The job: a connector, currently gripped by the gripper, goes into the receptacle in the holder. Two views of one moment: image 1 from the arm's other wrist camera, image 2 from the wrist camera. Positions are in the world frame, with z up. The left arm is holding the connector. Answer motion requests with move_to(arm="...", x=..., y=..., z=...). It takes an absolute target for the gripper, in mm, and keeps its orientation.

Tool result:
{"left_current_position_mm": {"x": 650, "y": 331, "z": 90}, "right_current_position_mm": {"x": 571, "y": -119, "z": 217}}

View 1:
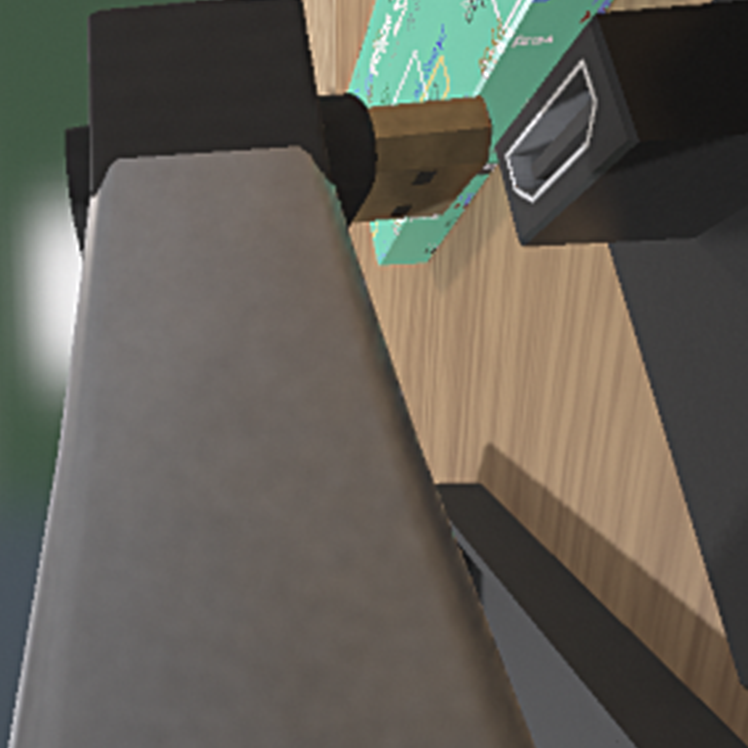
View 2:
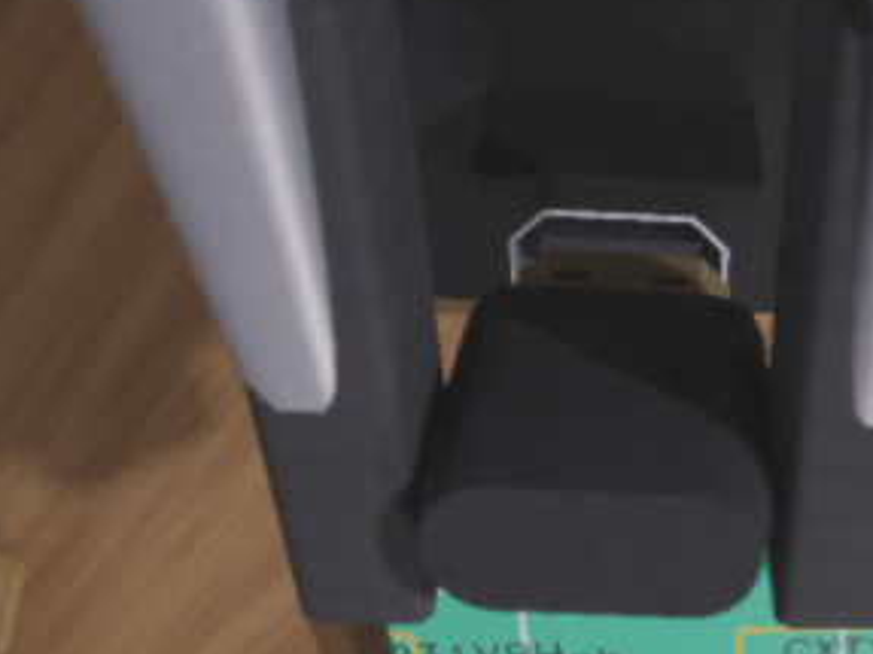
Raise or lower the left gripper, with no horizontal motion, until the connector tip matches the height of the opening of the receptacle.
move_to(arm="left", x=650, y=331, z=83)
